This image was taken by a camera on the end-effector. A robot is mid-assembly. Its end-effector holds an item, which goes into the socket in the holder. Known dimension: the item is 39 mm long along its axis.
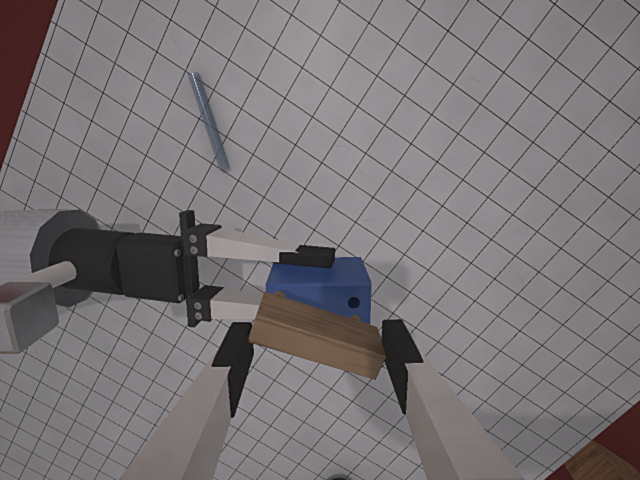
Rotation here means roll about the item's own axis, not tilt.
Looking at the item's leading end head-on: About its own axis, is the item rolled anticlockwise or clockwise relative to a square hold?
Anticlockwise
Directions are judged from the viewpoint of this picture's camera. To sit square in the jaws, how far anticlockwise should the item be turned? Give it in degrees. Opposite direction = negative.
20
